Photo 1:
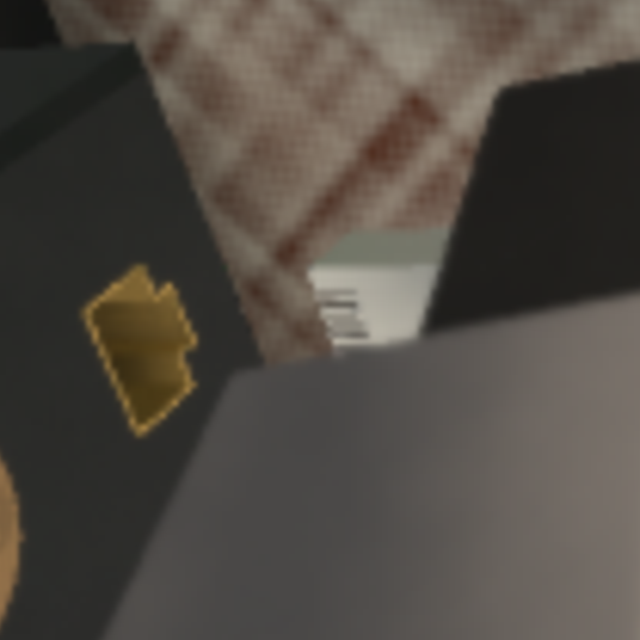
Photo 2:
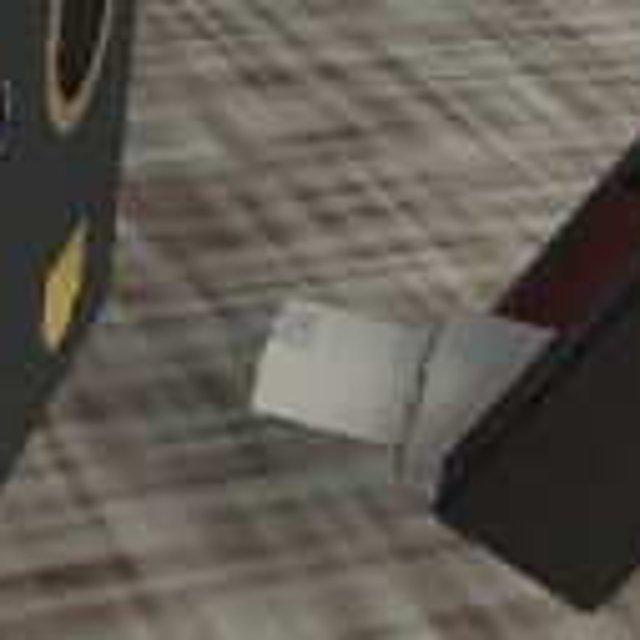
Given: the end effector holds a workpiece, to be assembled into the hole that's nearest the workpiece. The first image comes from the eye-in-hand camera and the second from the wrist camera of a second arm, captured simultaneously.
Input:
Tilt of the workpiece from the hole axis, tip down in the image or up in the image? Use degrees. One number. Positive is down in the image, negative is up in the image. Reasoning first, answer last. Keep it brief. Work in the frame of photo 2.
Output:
Tip at [266, 351]
20 mm back along its center line: [468, 403]
If it were straight, that would be at [470, 394]
The difference has a component of 9.5 px down in the image
At about 10.46 px/mm, that's 9.5 / 10.46 = 0.9 mm
Its rear end leans asin(0.9 / 20) = 3° that way, so its tip points up in the image
Final answer: -3
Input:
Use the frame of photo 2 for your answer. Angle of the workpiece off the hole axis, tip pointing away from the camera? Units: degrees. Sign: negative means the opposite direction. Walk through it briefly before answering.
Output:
If it were straight, the workpiece would be seen about 84° from end-on
It's seen about 86° from end-on
Its rear end leans 86 - 84 = 2° away from the camera, so its tip points towards the camera
Final answer: -2
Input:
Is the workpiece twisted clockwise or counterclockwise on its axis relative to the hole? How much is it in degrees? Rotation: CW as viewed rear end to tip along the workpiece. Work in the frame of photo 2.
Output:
clockwise, 3°
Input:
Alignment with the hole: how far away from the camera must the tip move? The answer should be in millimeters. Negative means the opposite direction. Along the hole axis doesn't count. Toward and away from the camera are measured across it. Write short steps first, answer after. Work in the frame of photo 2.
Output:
Photo 2: tip at [266, 351], hole at [63, 284]
Photo 1: tip at [346, 311], hole at [139, 350]
Let g be the gap along the axis, d the offset away from photo 2's camera, and s the offset downward in photo 2
s ≈ 2.3 mm
In photo 2 it looks 21.0 mm out along the axis: 0.98 g + 0.22 d = 21.0
In photo 1 it looks -3.7 mm across the axis (down is positive): -1.0 d - 0.03 s = -3.7
Solving: g = 20.6 mm, d = 3.6 mm
Final answer: -3.6
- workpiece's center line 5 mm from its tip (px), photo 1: [396, 310]
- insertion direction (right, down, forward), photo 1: [-0.89, 0.01, 0.45]
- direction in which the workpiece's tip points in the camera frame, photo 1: [-0.91, 0.03, 0.41]
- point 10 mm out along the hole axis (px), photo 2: [160, 305]
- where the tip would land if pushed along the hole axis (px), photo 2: [66, 308]
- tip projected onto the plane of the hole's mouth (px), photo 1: [159, 309]
